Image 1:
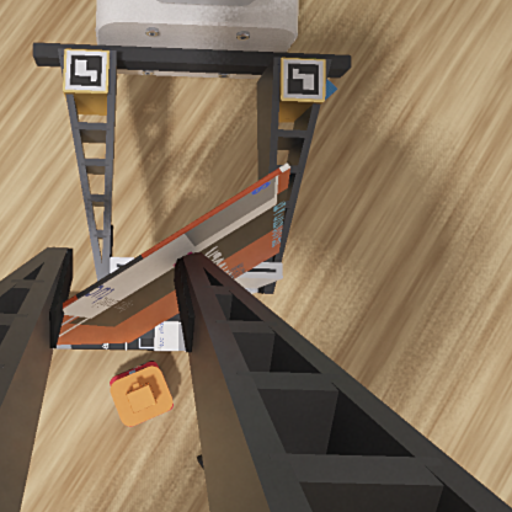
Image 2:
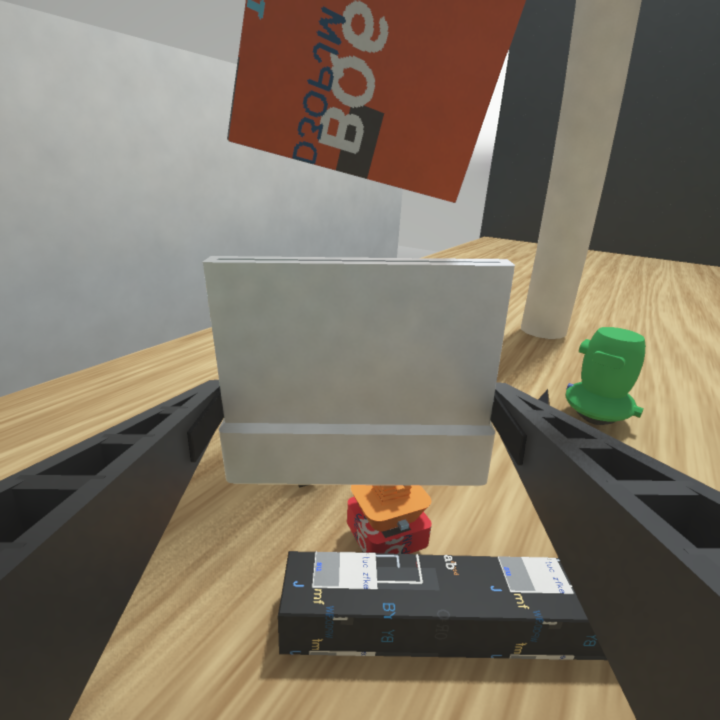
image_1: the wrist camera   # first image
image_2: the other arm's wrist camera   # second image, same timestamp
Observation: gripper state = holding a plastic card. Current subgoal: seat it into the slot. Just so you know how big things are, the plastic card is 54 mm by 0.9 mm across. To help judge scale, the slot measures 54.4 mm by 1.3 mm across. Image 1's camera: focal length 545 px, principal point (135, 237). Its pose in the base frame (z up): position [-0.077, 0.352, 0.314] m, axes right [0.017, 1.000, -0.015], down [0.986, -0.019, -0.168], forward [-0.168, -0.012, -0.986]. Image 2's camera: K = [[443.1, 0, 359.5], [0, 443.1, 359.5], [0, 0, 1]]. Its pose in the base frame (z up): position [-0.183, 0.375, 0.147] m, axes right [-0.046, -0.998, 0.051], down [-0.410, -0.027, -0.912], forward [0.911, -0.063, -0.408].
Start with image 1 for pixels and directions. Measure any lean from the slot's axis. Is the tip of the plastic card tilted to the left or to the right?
The tip is tilted to the right.
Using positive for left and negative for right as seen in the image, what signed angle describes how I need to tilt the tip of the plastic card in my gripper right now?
15°
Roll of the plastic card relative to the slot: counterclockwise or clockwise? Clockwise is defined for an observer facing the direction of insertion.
counterclockwise
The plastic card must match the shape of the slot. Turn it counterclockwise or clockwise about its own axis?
clockwise
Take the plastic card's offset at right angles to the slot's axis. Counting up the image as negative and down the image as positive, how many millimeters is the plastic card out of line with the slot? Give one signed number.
+10.9 mm
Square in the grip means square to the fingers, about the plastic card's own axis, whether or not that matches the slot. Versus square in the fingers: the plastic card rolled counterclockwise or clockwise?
counterclockwise
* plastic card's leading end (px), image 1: (202, 297)
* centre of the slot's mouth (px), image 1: (196, 268)
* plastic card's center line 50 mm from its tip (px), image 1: (176, 280)
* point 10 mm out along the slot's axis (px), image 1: (200, 264)
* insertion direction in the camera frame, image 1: [-0.03, 0.18, 0.98]
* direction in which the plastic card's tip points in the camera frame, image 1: [0.23, 0.18, 0.96]
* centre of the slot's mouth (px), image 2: (359, 260)
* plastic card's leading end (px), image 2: (360, 177)
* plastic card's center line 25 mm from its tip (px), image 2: (398, 31)
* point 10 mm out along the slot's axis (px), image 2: (359, 205)
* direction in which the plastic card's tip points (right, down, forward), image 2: [-0.27, 0.88, 0.40]
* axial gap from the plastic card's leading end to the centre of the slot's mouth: 14.3 mm
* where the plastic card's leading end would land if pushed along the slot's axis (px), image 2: (359, 249)
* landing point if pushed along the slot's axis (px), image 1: (195, 300)
